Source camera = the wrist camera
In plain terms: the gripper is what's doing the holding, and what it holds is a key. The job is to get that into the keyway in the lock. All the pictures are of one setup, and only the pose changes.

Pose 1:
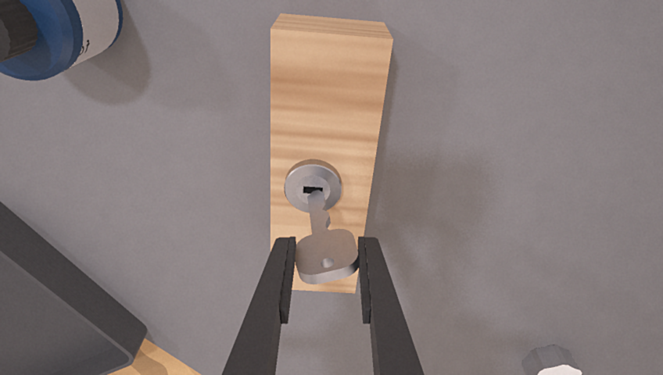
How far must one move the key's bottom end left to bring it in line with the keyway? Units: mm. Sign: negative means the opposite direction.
+1.4

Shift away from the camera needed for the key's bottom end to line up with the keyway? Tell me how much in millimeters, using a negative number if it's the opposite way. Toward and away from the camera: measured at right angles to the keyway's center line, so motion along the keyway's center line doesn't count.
-1.2

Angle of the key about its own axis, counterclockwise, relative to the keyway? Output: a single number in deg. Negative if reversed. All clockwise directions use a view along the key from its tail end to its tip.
+15

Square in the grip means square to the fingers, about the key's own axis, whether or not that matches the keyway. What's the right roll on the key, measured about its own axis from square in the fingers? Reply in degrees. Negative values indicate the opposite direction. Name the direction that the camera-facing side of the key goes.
-11

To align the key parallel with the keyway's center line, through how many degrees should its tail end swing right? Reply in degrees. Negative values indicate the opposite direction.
-7
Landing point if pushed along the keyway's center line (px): (316, 193)

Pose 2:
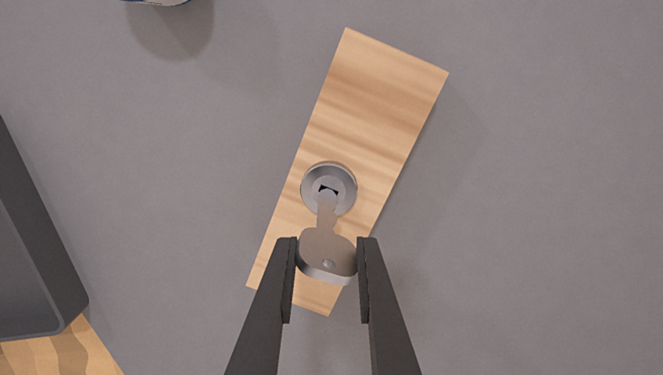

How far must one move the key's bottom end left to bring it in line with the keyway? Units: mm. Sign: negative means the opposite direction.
0.0

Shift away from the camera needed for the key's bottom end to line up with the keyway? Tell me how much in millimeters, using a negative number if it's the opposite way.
-0.1

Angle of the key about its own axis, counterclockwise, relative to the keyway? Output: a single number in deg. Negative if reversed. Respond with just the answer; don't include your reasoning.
0

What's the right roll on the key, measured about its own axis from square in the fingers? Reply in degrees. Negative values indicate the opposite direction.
+22

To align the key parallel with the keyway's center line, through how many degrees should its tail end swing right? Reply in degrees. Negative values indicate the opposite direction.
-6
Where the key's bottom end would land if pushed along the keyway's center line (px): (328, 191)

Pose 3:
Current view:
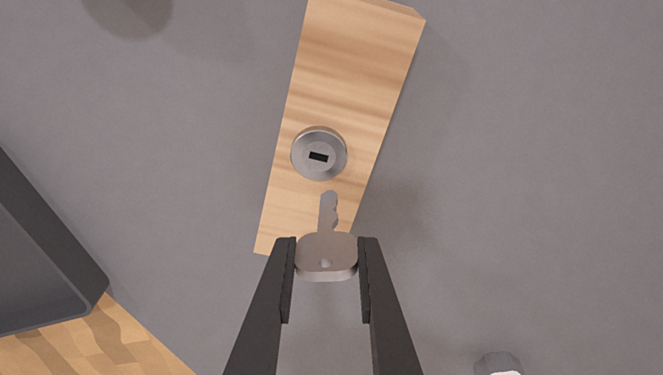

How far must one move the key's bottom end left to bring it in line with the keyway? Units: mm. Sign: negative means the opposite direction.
+5.2

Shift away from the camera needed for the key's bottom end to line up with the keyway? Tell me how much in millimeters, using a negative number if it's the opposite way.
-10.9

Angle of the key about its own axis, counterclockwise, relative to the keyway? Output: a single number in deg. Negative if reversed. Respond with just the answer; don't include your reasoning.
+18

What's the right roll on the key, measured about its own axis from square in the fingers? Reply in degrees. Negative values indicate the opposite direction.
-3

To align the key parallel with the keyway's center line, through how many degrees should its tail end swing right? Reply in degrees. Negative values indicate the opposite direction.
+1
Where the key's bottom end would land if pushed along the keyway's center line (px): (330, 182)

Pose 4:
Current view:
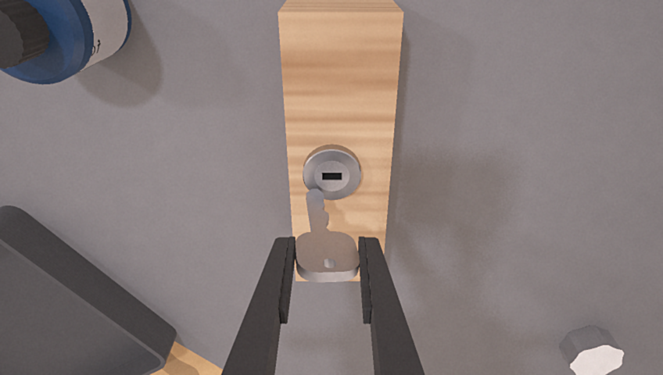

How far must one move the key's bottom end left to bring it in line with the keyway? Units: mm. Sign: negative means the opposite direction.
-6.2

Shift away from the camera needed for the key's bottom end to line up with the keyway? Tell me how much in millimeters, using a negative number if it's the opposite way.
-6.6

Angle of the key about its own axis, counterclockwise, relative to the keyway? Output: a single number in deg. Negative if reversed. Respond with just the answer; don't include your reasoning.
-5

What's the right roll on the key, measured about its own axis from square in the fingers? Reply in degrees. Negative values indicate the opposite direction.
+5

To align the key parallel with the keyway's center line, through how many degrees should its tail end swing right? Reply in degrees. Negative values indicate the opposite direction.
-8
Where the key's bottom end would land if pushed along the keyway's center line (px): (314, 190)

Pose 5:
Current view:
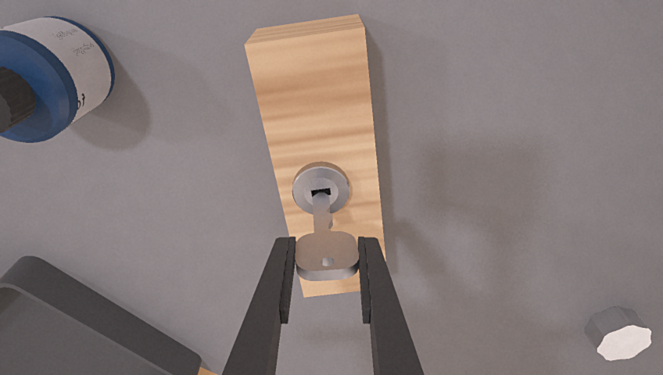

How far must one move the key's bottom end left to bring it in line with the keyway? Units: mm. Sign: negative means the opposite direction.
+0.2

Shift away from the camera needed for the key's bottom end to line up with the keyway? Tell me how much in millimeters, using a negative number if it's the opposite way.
-1.2

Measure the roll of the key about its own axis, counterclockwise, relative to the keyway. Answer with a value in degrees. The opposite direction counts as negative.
-6

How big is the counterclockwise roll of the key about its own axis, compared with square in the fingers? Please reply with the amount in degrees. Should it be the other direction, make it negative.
+2

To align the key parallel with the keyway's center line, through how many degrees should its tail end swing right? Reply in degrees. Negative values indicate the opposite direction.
-3
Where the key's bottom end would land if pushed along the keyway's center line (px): (321, 195)

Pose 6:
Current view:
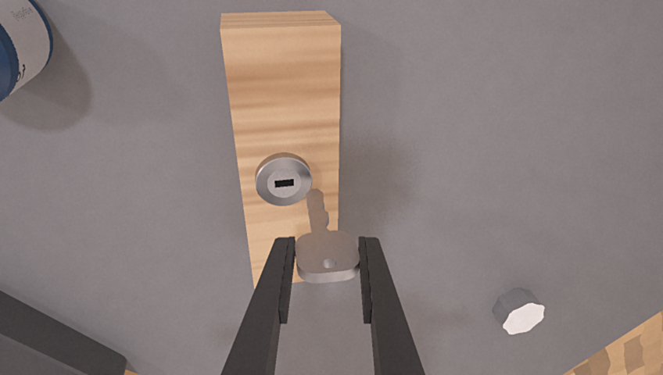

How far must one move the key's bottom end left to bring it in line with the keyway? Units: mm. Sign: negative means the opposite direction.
+10.1

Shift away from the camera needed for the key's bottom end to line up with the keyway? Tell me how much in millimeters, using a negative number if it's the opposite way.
-3.2

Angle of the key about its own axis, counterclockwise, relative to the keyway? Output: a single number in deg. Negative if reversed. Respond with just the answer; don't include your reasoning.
0

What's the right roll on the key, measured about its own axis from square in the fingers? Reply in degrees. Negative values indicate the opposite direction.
0

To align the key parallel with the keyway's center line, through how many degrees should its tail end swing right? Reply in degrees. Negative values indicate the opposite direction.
+4
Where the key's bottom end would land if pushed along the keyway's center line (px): (311, 183)

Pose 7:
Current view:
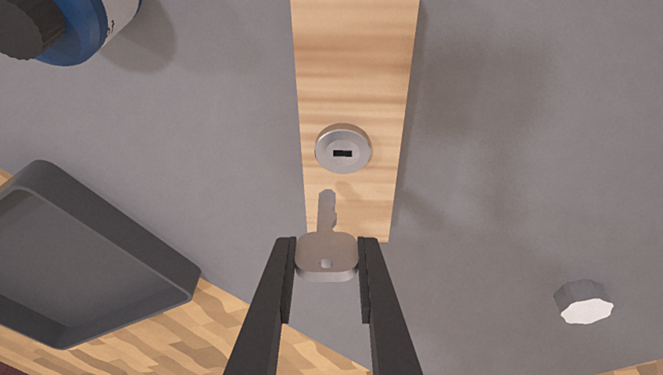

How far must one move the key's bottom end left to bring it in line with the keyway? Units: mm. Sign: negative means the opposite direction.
-4.4

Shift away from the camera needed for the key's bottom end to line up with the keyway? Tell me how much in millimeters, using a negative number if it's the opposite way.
-9.4

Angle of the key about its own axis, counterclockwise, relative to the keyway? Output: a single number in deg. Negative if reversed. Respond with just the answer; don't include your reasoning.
0

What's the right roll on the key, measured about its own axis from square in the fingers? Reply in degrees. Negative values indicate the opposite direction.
0

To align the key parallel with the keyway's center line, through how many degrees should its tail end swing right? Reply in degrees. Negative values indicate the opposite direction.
-2
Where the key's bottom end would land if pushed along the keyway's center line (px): (330, 171)

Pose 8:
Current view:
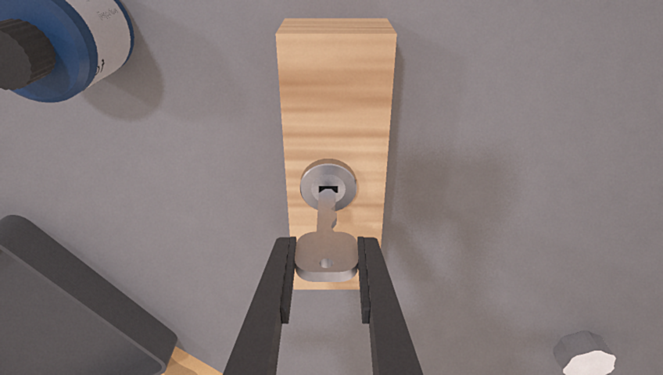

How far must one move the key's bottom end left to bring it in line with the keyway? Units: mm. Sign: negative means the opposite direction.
0.0

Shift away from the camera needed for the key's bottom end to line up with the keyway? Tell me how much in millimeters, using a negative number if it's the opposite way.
0.0

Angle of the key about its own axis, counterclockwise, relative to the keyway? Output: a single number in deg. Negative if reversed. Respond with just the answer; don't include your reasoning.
0

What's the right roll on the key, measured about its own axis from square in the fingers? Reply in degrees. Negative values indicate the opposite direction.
0

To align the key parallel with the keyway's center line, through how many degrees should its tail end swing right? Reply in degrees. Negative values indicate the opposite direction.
0
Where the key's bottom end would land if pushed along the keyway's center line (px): (328, 189)
